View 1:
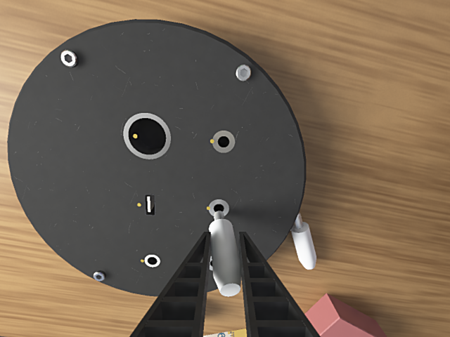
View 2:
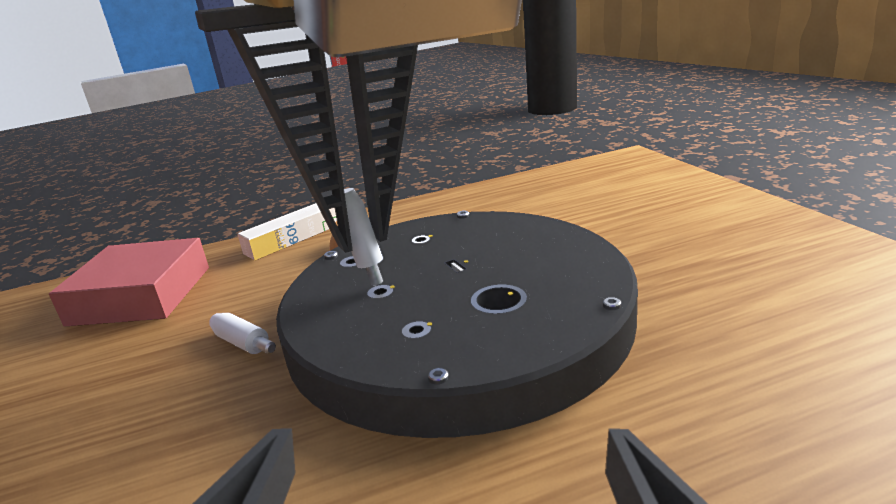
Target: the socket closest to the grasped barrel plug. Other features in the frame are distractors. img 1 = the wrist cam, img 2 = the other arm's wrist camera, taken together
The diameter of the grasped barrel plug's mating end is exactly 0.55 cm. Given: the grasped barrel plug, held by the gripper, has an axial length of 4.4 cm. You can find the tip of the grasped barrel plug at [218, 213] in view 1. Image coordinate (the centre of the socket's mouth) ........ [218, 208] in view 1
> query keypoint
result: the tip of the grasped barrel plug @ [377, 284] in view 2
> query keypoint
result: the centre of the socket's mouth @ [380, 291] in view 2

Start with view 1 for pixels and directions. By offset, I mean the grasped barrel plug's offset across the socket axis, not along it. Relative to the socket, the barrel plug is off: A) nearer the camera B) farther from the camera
B
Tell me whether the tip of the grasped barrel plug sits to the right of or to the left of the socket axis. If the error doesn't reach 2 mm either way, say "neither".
neither
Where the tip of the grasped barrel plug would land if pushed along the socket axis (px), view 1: [218, 211]
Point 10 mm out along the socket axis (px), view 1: [218, 218]
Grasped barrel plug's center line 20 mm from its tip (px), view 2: [363, 243]
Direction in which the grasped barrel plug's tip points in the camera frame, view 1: [-0.12, -0.46, 0.88]
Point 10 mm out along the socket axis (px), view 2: [376, 271]
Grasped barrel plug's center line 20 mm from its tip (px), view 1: [222, 241]
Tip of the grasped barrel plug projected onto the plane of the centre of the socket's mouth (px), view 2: [378, 290]
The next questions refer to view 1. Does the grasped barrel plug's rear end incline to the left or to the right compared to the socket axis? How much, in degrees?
Right, 6 deg
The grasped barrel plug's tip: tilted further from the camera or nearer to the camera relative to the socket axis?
Nearer
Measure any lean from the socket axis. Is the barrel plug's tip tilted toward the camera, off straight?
Yes.
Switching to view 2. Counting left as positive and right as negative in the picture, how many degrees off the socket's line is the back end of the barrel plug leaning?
8°
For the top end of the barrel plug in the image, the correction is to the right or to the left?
right
